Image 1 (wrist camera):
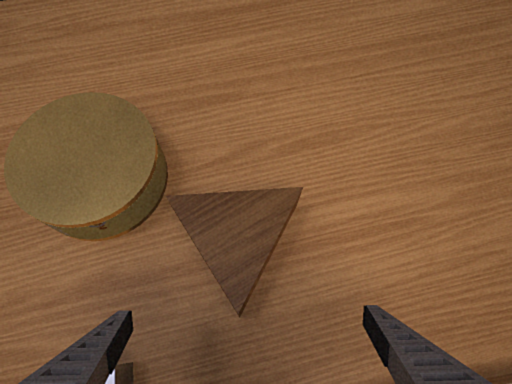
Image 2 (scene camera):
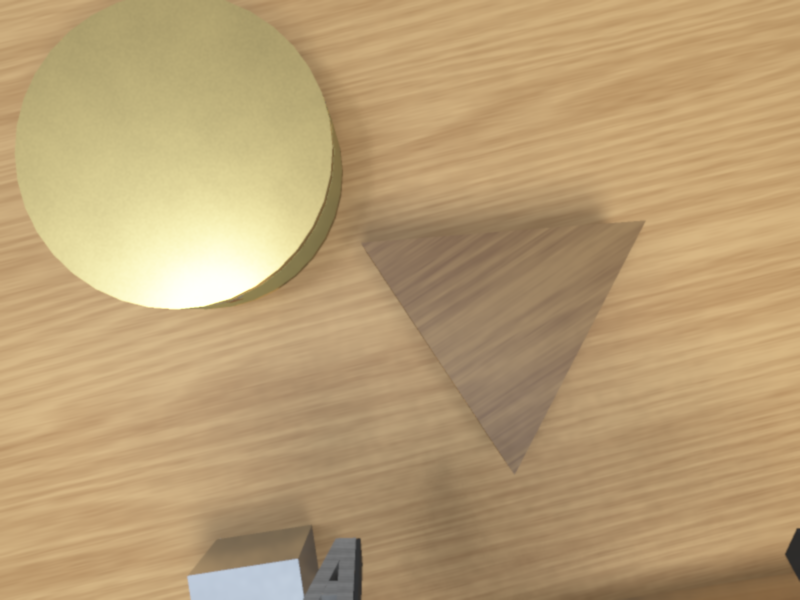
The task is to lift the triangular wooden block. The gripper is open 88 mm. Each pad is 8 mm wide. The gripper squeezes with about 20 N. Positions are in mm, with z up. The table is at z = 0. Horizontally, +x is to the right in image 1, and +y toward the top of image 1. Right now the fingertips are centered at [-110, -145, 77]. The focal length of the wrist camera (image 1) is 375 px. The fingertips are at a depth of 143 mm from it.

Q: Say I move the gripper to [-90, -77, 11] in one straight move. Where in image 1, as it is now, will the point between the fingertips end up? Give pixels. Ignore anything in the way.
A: [282, 207]

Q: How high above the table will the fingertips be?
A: 11 mm

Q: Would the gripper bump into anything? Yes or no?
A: Yes
